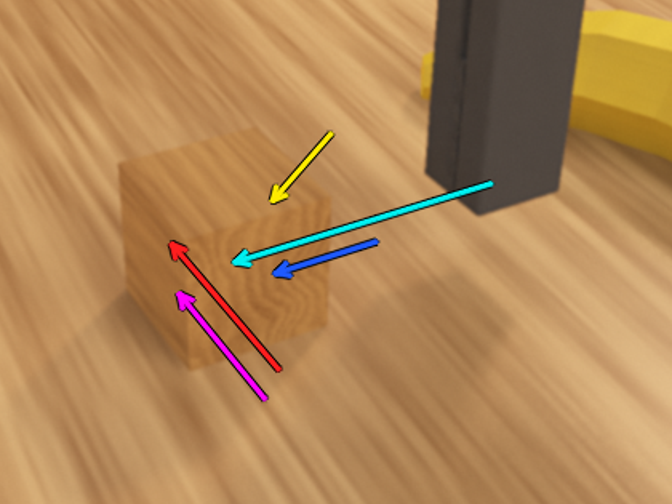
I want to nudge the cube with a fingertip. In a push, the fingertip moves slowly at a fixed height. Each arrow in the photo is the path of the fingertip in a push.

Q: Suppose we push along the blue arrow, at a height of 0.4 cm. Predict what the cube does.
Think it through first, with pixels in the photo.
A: The push goes from (375, 241) to (275, 273).
In the photo, it goes mostly left.
The center of mass is at (223, 245). Projected to the push's height, it's at (224, 289).
The push's line passes through the center of mass.
Pushing left, through the center of mass, slides it with almost no turn.
Answer: It slides along with almost no turn.
